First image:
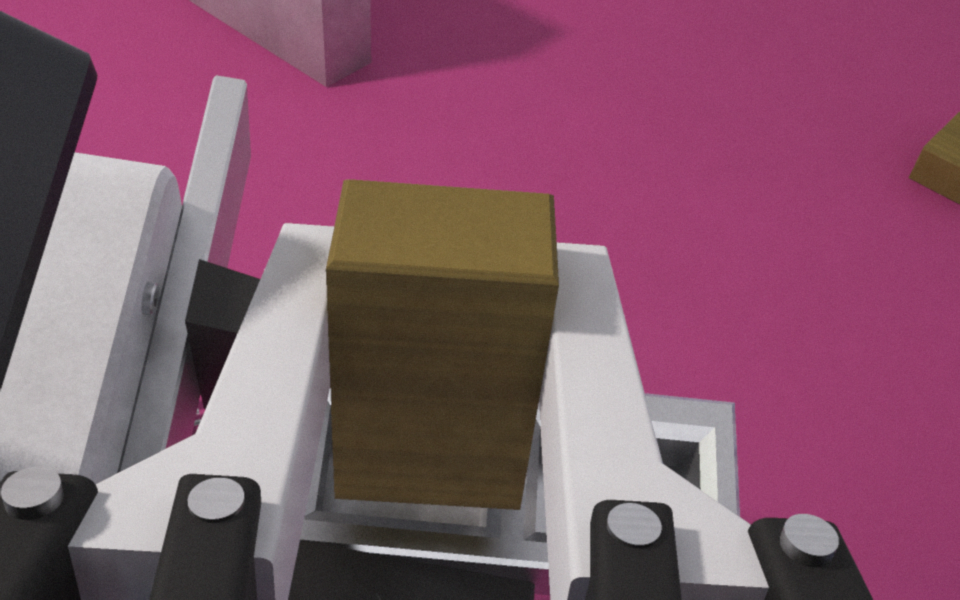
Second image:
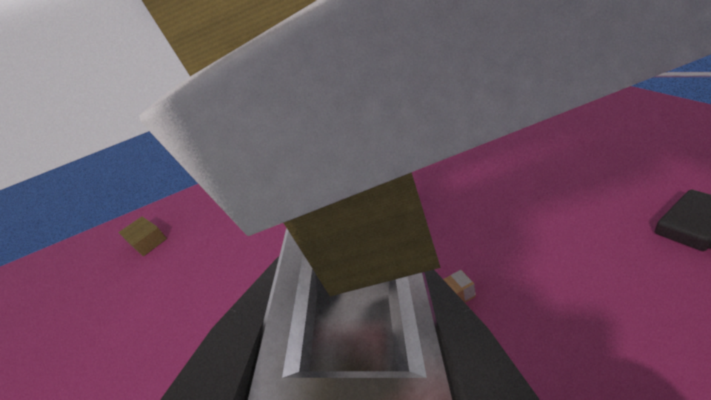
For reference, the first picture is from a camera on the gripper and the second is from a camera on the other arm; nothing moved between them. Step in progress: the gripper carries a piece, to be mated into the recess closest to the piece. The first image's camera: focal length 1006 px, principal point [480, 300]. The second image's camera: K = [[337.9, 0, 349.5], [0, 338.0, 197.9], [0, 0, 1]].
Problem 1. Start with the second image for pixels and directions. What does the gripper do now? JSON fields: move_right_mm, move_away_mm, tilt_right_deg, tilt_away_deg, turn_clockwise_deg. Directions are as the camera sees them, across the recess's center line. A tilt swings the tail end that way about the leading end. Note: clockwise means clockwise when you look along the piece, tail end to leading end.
{"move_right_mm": -3.7, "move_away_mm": -3.5, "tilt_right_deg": 20, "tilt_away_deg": 4, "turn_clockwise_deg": 1}

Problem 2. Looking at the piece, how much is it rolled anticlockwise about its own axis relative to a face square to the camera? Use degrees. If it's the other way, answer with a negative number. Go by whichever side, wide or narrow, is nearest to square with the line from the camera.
-10
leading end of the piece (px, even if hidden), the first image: [430, 460]
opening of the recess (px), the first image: [407, 460]
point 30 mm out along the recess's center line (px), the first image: [415, 387]
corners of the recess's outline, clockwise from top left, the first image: [330, 400], [494, 416], [487, 523], [314, 507]
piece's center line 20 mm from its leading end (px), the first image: [437, 361]
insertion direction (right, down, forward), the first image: [-0.10, 0.45, 0.89]
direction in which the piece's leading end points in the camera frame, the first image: [-0.07, 0.73, 0.68]
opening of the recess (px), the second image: [353, 295]
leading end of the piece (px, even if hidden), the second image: [377, 227]
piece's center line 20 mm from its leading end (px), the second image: [332, 122]
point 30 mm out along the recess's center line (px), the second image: [354, 143]
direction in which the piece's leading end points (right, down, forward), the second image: [0.34, 0.75, 0.56]
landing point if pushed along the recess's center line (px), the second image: [373, 282]
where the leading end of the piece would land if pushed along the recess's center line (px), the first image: [426, 487]
